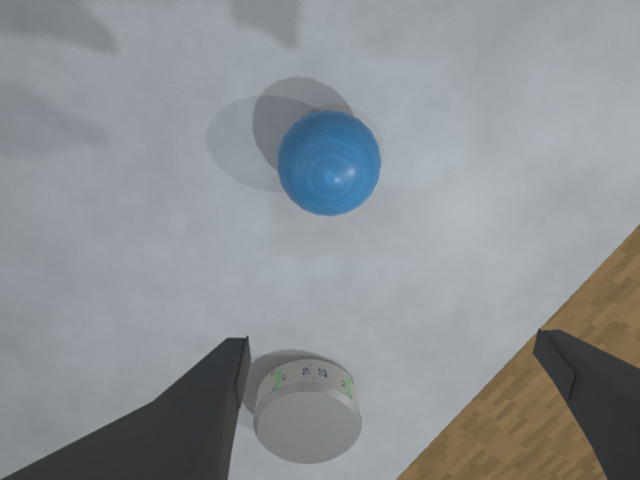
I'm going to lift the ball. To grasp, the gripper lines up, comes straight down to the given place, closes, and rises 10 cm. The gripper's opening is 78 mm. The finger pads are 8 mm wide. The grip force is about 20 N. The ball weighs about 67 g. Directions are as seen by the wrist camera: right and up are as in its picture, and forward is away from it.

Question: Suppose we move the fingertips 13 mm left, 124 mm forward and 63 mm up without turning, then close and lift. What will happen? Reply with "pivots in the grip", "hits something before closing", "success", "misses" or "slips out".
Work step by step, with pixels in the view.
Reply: Open fingertips: (264, 182) and (400, 178)
Their height above the table: 35 mm
Way in: clear.
The fingers overlap it by 25 mm from their tips.
Width at the pads: 57 mm
Once gripped, the pads press on it about 15° from head-on.
Weight: about 67 g
Center of mass: (328, 164), 8 mm horizontally from the middle of where it's gripped
The pads can hold that.
Answer: success
